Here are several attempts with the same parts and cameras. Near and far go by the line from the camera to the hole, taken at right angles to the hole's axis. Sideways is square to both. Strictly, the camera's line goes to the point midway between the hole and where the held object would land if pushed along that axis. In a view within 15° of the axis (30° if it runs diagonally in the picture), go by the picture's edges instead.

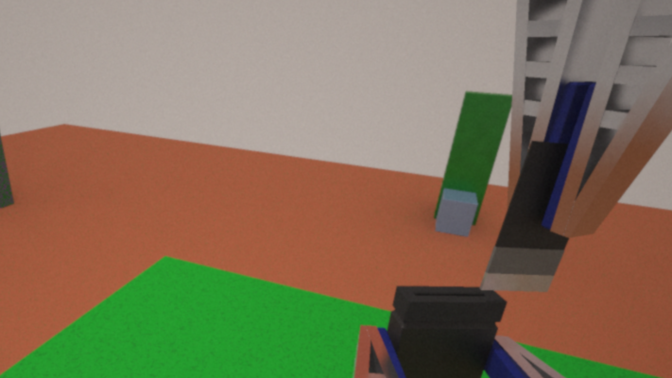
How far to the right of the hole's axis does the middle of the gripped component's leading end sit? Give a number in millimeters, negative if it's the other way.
12
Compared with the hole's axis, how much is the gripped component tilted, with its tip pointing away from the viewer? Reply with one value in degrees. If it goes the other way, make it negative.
-3
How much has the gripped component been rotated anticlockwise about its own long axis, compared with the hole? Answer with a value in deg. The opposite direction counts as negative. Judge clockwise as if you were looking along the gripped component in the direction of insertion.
4
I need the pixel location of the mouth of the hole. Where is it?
(450, 294)
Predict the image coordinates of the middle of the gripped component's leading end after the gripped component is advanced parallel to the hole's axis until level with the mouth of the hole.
(510, 300)
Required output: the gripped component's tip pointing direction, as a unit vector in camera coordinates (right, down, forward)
[-0.10, 0.91, 0.40]

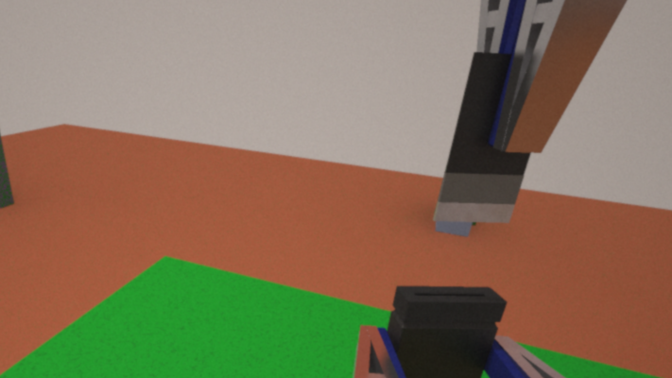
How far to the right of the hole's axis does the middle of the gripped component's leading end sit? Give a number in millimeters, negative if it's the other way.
0
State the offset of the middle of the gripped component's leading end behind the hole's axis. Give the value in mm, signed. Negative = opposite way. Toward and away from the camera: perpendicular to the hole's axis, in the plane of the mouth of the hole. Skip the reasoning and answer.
0
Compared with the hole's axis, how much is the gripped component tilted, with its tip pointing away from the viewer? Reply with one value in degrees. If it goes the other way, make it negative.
0
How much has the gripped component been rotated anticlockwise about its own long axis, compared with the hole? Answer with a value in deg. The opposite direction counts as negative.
0
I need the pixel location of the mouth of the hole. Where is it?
(450, 294)
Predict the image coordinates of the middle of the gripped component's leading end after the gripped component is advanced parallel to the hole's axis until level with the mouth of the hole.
(450, 294)
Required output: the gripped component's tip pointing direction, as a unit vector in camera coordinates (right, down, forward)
[-0.05, 0.90, 0.43]

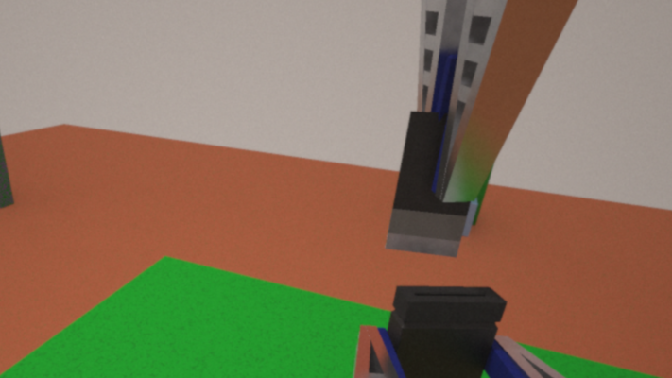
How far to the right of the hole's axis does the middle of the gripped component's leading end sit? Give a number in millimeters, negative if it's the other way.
-9
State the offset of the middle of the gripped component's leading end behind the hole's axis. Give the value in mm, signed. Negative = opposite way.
6
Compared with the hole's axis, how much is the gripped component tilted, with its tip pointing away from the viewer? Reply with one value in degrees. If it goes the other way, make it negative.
-1
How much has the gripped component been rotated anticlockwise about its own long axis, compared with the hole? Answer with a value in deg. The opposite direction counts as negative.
-17
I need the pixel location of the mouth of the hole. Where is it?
(450, 294)
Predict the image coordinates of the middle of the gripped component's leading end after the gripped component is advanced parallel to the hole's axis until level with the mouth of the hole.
(414, 274)
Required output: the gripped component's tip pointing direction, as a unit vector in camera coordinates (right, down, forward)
[-0.04, 0.91, 0.41]

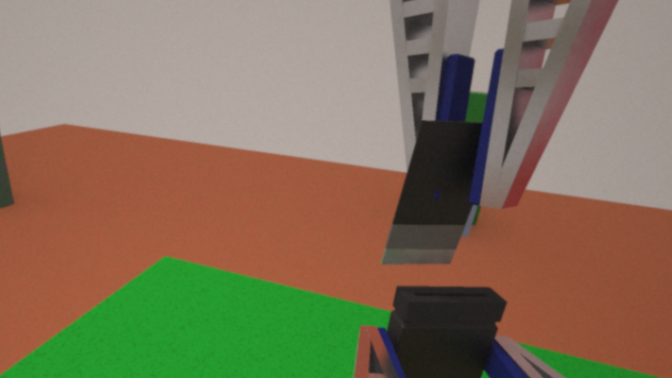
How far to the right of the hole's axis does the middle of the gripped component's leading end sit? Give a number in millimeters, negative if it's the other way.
-9
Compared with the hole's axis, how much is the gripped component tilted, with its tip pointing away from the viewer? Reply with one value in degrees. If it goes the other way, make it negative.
8
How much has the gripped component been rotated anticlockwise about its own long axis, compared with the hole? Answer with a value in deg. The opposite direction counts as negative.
3
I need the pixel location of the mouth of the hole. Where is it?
(450, 294)
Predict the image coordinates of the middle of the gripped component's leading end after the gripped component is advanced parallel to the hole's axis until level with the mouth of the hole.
(409, 287)
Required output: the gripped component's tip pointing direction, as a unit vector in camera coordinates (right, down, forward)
[-0.06, 0.83, 0.56]

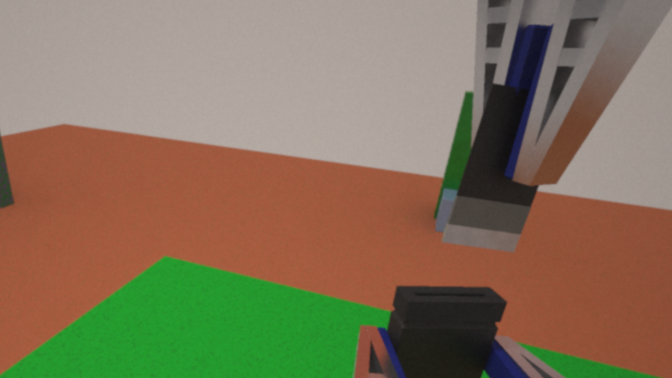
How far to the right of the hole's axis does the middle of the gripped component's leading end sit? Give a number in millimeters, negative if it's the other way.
3
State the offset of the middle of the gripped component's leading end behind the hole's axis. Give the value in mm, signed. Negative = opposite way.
1
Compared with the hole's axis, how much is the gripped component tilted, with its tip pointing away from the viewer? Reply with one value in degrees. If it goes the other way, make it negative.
-7
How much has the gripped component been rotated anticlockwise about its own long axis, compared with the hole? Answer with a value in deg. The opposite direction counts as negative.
-2
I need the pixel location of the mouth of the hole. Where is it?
(450, 294)
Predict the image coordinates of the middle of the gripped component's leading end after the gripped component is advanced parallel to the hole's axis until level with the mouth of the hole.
(463, 294)
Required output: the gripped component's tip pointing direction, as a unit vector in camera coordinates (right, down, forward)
[-0.15, 0.93, 0.34]

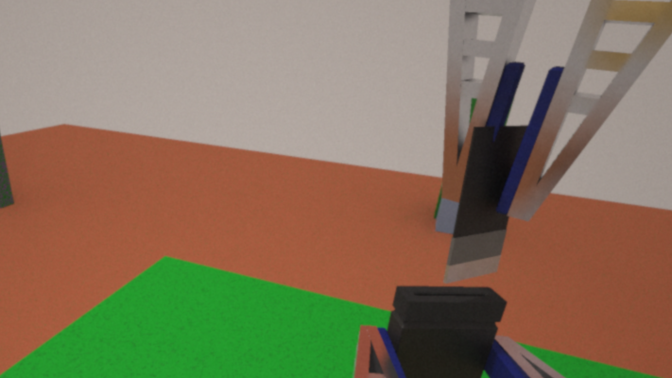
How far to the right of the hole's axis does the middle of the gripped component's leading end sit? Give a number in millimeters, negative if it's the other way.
3
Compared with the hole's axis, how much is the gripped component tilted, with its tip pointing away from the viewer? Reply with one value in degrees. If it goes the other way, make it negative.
-3
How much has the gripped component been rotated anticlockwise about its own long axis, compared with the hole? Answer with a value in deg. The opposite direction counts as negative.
23
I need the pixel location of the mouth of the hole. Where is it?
(450, 294)
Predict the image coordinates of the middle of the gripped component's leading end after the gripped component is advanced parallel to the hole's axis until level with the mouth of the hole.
(464, 296)
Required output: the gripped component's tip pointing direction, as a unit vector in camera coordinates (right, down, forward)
[-0.01, 0.93, 0.36]
